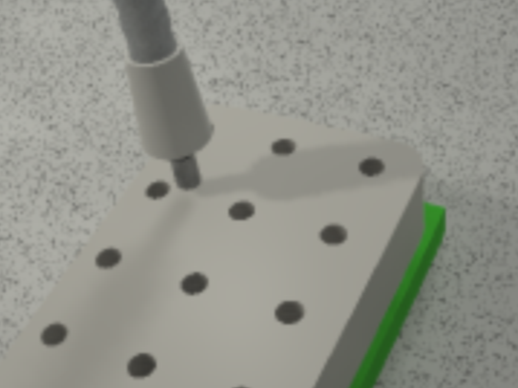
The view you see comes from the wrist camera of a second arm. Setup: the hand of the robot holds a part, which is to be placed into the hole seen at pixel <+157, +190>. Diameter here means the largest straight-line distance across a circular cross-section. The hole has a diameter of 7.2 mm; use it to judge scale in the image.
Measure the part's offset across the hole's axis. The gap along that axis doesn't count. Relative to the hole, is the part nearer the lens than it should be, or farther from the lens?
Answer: Nearer
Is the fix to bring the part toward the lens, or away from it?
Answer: Away from the lens, 4 mm.
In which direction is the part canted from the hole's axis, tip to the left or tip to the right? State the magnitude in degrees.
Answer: Left, 1°
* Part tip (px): (189, 182)
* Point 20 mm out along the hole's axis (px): (140, 137)
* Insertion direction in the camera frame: [0.19, 0.56, 0.81]
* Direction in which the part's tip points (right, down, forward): [0.18, 0.58, 0.79]
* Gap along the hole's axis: 3 mm
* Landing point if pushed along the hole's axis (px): (191, 190)
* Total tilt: 2°
